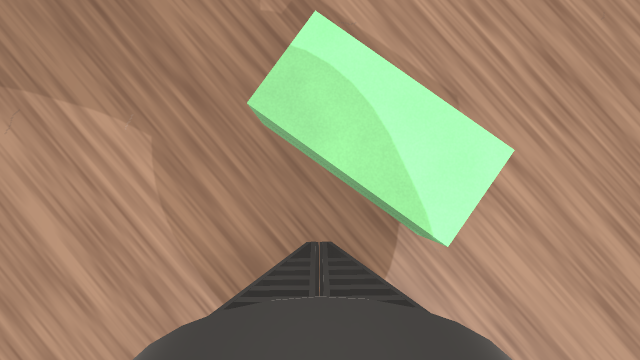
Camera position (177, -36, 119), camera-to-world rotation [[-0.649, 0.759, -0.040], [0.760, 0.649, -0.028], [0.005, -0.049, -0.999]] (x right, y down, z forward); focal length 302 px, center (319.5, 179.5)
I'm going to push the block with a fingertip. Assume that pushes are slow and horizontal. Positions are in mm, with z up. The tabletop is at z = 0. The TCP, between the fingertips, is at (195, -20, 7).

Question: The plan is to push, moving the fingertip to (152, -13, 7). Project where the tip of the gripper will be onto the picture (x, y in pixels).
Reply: (407, 183)

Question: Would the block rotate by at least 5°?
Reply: Yes.
